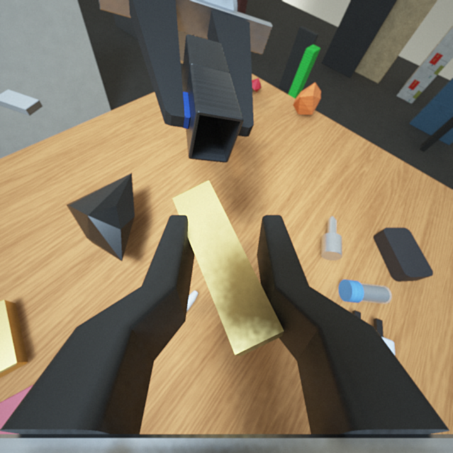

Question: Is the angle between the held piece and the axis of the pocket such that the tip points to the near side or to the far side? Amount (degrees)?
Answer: Near side, 5°

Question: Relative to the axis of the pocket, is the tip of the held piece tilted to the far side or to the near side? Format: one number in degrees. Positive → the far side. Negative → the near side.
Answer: -5

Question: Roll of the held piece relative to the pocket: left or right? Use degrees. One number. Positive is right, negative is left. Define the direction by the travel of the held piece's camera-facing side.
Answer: -28

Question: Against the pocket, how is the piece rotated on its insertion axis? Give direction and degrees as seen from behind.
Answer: Anticlockwise 28°

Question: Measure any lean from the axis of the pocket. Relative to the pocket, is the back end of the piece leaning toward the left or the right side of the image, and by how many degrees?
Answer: Toward the right side, 15 degrees

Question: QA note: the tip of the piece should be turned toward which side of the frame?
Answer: Right

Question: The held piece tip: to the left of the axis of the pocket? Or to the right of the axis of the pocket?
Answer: Left

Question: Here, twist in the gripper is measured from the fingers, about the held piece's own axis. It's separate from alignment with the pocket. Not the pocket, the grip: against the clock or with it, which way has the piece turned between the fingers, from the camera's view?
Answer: against

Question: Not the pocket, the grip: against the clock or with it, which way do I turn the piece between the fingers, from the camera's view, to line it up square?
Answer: with

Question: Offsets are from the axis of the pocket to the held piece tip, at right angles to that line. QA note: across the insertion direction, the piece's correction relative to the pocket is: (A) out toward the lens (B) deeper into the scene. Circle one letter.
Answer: A
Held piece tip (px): [197, 198]
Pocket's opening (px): [214, 140]
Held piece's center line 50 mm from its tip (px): [260, 338]
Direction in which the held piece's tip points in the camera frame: [-0.41, -0.83, 0.37]
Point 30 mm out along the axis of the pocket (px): [225, 203]
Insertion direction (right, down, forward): [-0.15, -0.87, 0.48]
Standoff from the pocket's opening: 21.5 mm
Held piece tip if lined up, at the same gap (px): [221, 183]
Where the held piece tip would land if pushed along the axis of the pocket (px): [193, 157]
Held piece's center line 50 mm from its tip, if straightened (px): [213, 354]
